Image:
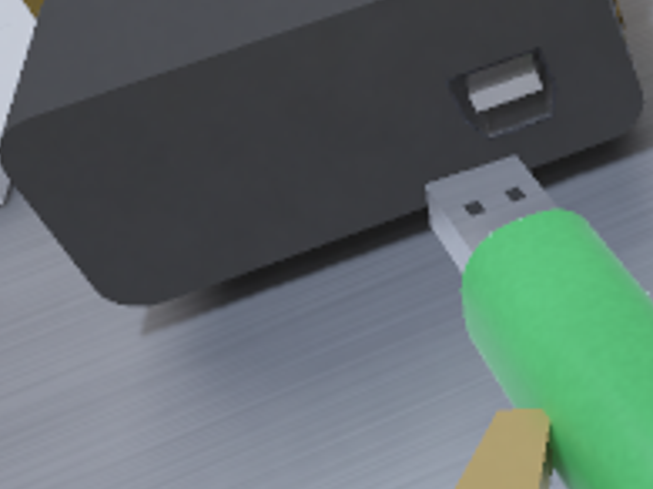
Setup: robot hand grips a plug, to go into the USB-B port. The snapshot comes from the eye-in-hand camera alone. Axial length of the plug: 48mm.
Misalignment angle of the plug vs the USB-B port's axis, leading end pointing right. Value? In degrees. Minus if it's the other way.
-16.5
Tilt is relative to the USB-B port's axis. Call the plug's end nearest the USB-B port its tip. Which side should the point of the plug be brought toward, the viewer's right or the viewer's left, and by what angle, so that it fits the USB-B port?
The viewer's right, 16.5°
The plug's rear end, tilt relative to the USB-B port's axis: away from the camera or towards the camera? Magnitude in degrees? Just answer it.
5.0° towards
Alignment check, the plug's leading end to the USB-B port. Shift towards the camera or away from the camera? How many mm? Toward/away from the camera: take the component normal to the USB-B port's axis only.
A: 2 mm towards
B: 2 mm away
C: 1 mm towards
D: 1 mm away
A
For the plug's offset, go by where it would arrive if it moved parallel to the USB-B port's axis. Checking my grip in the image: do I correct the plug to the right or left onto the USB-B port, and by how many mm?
Right, 4 mm
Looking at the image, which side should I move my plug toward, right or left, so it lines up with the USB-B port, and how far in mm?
Right, 4 mm
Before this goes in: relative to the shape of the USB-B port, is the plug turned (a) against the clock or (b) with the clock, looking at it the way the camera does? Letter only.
b
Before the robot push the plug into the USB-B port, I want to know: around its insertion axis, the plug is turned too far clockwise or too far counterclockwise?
Too far clockwise
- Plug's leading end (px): (474, 202)
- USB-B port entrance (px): (507, 96)
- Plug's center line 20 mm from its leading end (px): (570, 334)
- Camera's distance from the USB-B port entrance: 13.3 cm
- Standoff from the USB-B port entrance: 11 mm
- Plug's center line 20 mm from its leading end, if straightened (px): (498, 376)
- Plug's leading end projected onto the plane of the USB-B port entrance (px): (463, 124)
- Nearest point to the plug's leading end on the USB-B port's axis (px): (521, 173)
